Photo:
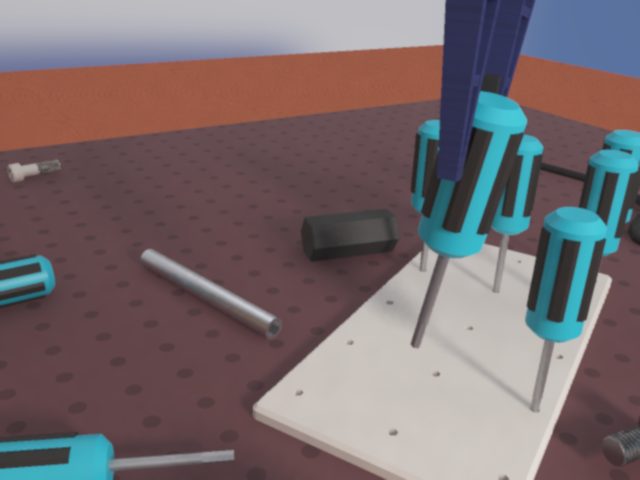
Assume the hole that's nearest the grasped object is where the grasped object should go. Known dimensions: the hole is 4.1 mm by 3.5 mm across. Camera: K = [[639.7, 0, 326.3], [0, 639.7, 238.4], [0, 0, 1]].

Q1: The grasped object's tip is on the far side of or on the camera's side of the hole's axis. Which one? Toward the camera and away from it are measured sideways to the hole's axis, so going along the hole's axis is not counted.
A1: Camera's side
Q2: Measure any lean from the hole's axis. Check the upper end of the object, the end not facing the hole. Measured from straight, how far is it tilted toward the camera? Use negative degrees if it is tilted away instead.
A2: 4.4°
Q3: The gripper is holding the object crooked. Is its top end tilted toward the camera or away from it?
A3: toward
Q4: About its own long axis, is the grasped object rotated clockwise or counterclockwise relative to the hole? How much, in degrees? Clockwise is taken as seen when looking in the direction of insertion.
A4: Hard to tell from this view: somewhere between 4.0° clockwise and 30.0° counterclockwise. A closer look or another angle would help.
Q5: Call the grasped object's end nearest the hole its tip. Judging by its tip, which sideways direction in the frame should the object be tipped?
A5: Right
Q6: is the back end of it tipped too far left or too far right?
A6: right
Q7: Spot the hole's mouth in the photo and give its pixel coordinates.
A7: (392, 432)
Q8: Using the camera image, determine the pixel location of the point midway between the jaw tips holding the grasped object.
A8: (463, 172)
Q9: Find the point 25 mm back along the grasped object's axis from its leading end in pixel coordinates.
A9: (435, 282)
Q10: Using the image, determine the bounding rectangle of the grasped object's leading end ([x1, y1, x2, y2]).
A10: [410, 342, 420, 349]
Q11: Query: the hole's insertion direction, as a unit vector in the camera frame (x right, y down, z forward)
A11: [-0.04, 0.91, 0.42]
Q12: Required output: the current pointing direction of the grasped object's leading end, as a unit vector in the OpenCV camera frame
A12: [-0.18, 0.84, 0.51]
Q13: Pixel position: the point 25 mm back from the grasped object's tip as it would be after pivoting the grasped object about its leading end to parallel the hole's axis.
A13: (423, 276)
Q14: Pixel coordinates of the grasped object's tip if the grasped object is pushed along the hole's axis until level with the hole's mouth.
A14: (404, 436)
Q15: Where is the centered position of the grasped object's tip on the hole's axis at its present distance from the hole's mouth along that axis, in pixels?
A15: (402, 341)
